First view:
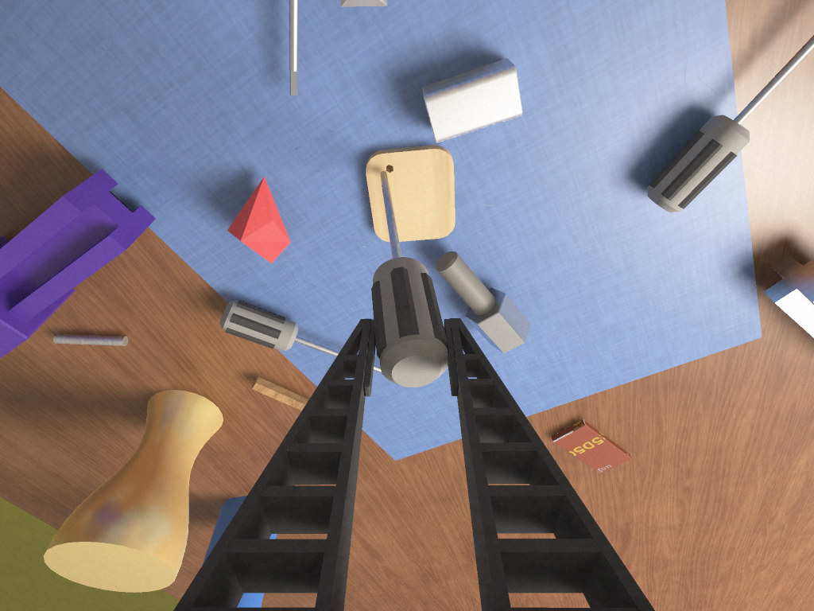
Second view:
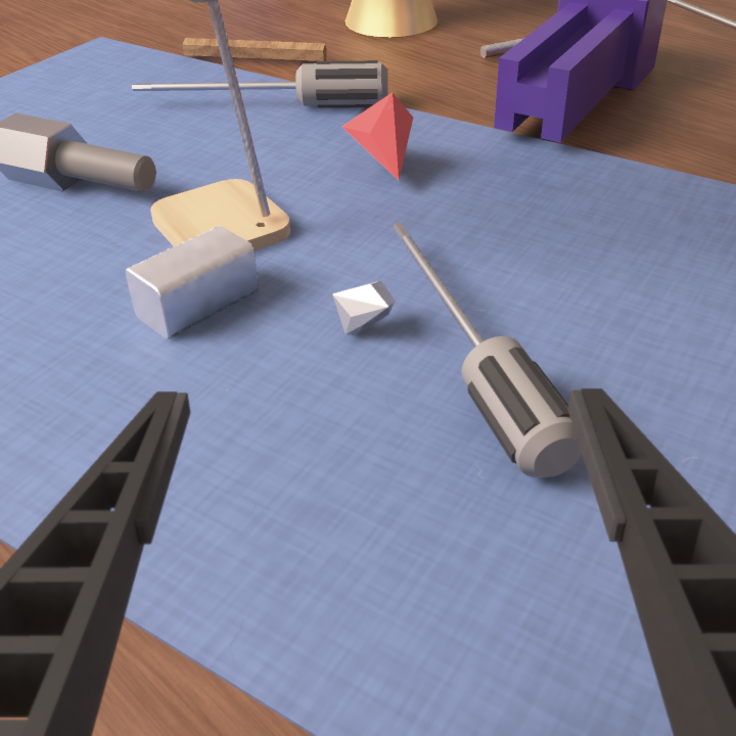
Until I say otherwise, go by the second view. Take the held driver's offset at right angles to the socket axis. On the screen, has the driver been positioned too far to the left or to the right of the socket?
It has been positioned too far to the right.
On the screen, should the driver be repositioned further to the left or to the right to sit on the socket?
It should be repositioned further to the left.
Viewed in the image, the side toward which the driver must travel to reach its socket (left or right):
Left
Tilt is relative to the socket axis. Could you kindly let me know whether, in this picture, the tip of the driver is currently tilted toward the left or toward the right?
The tip is tilted toward the right.
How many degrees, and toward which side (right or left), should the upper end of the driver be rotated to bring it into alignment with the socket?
7° to the right
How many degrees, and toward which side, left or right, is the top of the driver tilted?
7 degrees, left
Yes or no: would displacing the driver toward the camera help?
Yes
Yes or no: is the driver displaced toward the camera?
No
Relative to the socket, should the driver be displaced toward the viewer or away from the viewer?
Toward the viewer
